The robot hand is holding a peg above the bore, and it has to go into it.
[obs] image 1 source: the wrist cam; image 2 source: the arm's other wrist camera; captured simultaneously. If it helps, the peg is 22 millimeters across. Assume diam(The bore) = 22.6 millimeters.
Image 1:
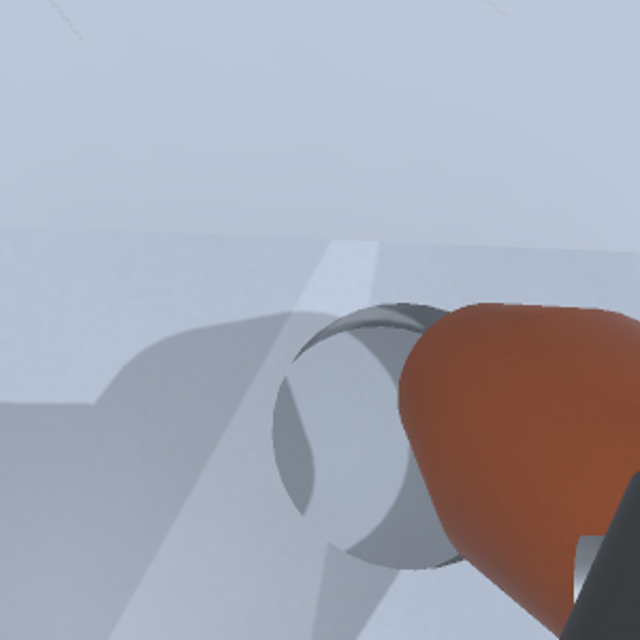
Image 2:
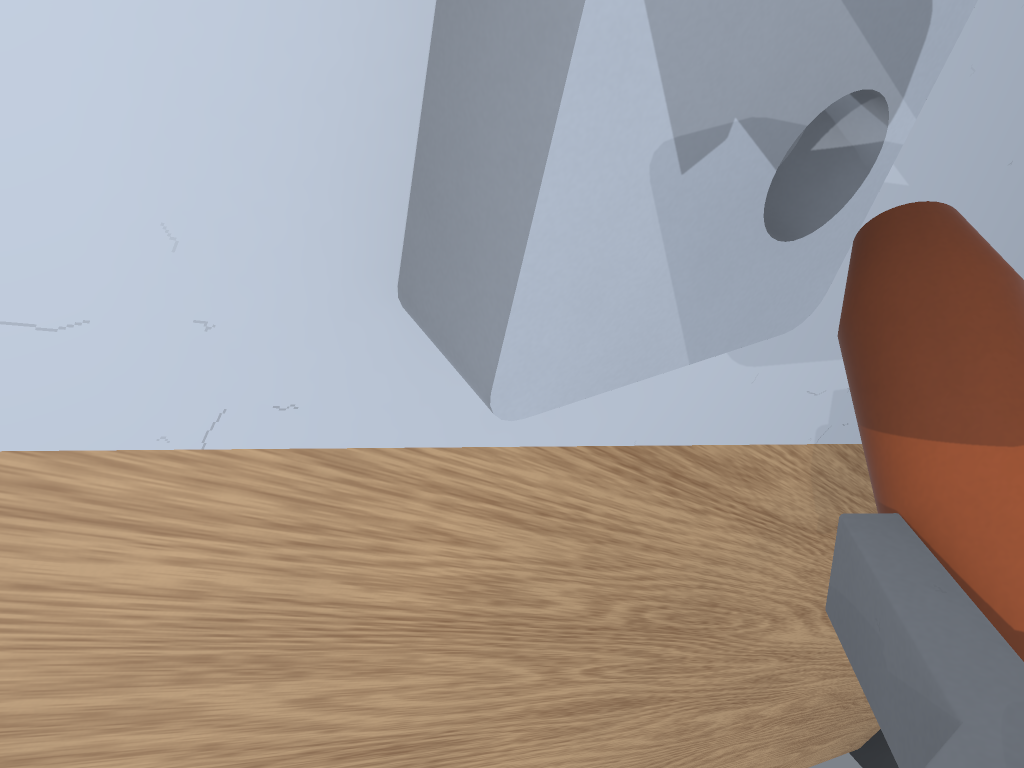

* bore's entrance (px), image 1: (410, 436)
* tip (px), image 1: (474, 384)
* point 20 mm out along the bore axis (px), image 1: (455, 409)
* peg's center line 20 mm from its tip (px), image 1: (615, 486)
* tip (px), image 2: (906, 236)
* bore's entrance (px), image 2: (826, 169)
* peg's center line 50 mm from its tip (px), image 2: (1017, 616)
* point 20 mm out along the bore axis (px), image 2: (949, 248)
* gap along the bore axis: 13.2 mm
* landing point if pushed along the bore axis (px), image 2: (830, 186)
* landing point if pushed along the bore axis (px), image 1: (444, 404)
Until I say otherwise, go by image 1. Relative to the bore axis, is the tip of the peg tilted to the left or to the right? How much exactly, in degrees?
left, 20°
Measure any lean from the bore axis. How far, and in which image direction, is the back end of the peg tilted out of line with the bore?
20° to the right
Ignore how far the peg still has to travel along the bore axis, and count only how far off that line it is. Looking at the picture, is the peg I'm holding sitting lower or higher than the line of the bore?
higher
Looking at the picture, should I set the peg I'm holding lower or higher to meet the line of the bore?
lower
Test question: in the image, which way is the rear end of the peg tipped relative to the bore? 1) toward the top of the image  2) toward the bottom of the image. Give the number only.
2
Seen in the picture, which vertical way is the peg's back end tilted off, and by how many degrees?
Down, 27°
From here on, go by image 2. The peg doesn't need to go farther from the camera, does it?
No, it doesn't.
